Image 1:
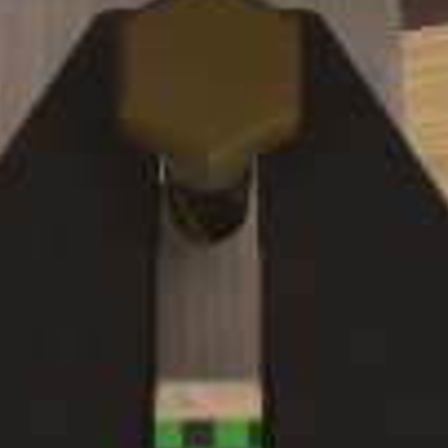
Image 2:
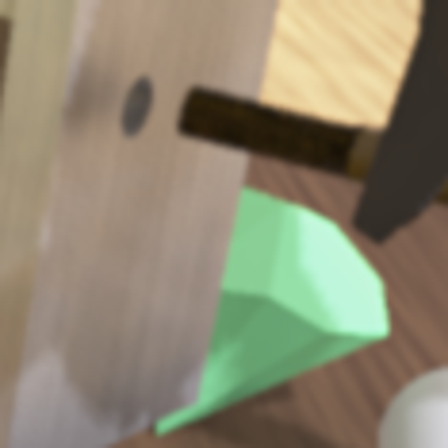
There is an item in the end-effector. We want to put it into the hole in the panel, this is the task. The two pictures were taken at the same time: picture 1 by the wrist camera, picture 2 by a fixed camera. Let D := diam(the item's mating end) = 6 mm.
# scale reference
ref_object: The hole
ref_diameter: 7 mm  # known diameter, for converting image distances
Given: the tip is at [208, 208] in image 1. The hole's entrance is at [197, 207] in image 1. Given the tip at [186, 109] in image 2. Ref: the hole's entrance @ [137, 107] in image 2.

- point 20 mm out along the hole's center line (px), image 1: [237, 160]
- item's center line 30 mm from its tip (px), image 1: [208, 109]
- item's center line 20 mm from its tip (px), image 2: [353, 152]
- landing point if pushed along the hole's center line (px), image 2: [139, 97]
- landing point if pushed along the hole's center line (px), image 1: [197, 220]
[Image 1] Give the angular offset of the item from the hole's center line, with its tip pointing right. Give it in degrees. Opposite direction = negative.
8
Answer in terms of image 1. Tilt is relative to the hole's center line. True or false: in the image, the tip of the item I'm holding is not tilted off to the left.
True
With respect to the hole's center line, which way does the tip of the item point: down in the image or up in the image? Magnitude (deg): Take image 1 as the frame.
down, 2°
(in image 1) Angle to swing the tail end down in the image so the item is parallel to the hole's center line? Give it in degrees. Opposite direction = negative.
2
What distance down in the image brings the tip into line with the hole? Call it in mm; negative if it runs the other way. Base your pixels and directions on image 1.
-1.1
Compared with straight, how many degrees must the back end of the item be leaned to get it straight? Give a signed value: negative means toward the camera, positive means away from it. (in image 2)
-8°
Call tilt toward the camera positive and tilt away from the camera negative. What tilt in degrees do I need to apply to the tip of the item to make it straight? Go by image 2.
-8°
